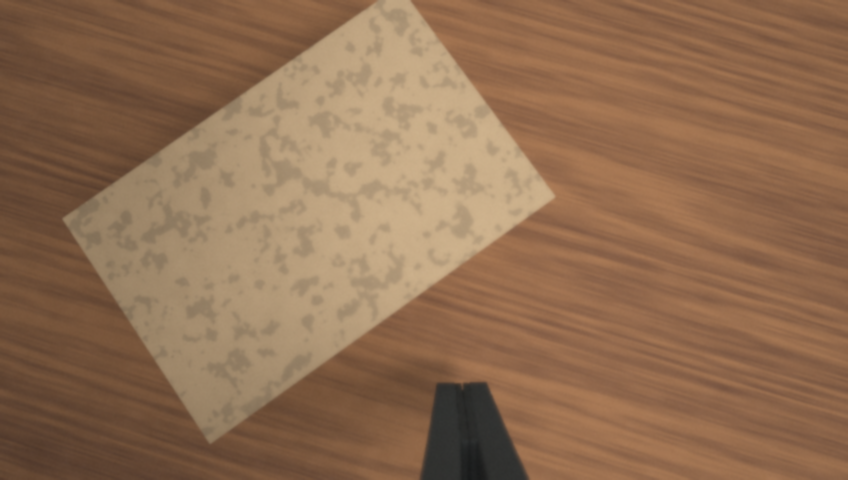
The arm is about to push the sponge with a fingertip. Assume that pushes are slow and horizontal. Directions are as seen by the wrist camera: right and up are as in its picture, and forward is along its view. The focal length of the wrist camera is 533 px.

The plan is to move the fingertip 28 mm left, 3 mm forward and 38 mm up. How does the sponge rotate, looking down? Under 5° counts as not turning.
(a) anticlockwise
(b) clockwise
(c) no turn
c
